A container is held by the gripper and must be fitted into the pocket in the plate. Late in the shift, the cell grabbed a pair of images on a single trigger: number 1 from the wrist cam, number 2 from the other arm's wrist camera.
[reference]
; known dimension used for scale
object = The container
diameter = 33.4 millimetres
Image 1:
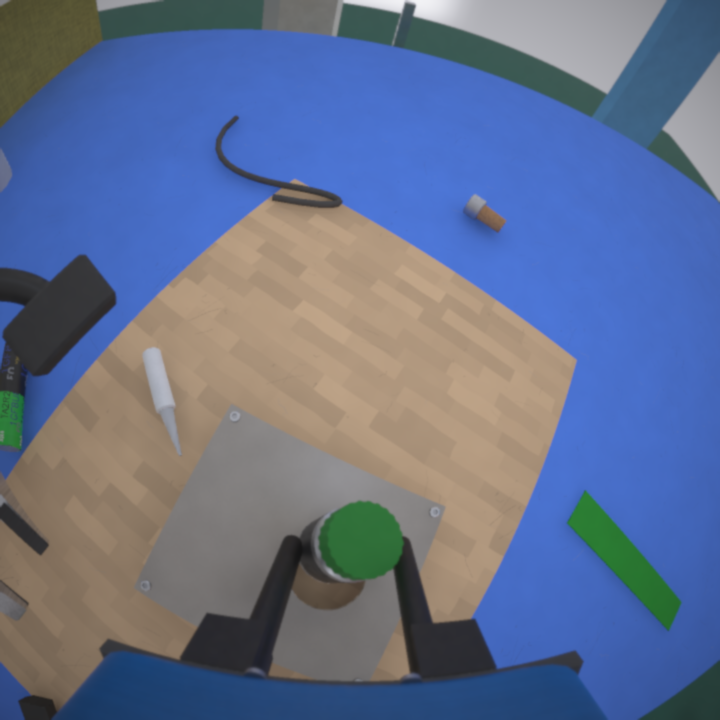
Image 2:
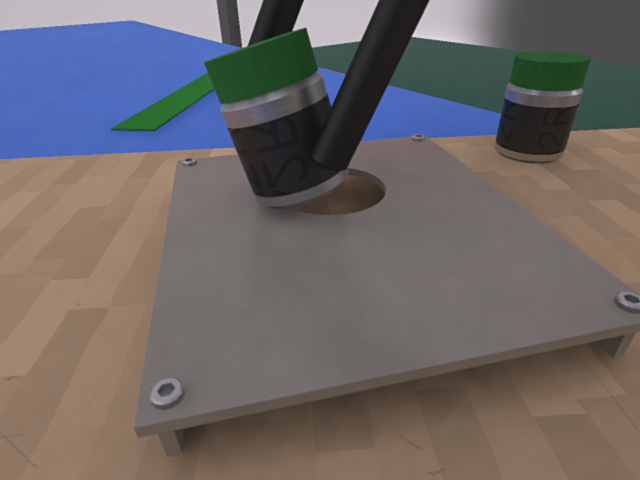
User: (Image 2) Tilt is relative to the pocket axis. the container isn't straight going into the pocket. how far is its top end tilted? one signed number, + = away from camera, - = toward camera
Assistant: +4.3°
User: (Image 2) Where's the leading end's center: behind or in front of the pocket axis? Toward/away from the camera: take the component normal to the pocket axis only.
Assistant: In front
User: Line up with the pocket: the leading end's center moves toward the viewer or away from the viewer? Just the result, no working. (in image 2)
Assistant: Away
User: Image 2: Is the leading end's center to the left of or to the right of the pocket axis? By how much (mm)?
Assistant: Left, 9.9 mm
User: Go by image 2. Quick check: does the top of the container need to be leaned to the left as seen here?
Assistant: No.
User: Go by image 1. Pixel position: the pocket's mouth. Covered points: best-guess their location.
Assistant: (327, 573)
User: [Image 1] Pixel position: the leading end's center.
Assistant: (328, 550)
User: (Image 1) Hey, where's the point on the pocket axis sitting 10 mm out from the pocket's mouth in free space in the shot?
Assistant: (330, 576)
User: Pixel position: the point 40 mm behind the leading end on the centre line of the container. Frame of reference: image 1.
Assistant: (359, 541)
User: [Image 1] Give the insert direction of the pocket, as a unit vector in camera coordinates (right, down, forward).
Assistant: [-0.19, 0.41, 0.89]
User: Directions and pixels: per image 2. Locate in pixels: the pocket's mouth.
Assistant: (331, 188)
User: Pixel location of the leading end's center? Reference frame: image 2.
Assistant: (303, 188)
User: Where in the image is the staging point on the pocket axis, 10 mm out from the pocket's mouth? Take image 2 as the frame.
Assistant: (331, 162)
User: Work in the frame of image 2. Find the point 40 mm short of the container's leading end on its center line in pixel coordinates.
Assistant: (263, 69)
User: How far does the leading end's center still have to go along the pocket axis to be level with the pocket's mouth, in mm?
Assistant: 4.1 mm
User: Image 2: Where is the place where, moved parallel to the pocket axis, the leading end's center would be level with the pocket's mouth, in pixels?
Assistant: (304, 198)
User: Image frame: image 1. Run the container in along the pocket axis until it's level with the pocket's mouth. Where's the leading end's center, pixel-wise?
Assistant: (327, 550)
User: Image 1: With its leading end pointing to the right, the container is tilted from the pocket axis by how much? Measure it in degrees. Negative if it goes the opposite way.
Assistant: -12.2
